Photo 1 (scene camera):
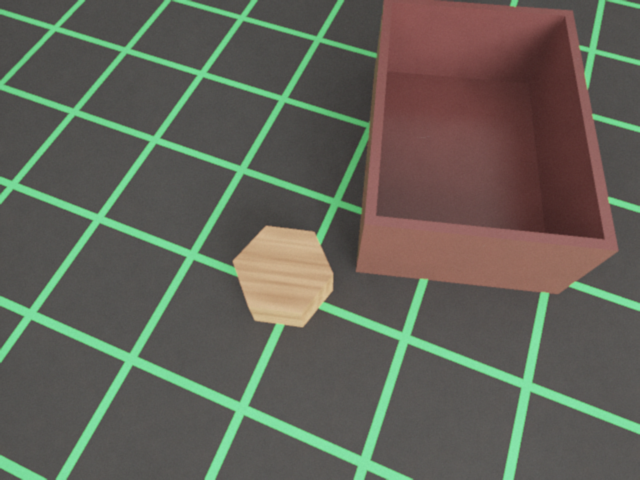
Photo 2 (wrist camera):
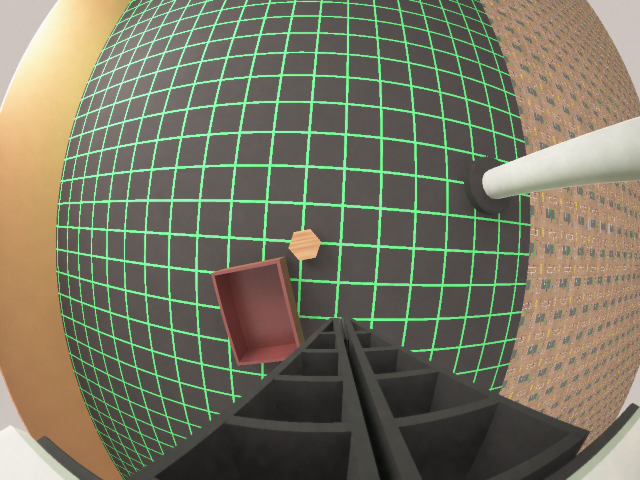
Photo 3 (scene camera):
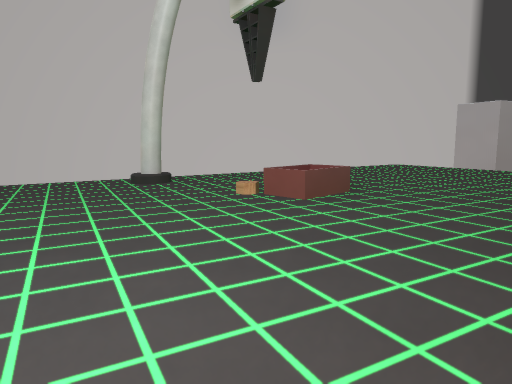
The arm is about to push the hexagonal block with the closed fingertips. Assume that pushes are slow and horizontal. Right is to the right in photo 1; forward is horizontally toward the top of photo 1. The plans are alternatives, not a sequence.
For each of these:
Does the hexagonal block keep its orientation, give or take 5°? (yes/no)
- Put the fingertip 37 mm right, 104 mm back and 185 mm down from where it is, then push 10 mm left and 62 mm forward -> no
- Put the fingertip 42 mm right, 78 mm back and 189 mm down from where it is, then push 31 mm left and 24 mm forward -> no
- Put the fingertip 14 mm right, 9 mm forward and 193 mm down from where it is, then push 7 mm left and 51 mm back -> no
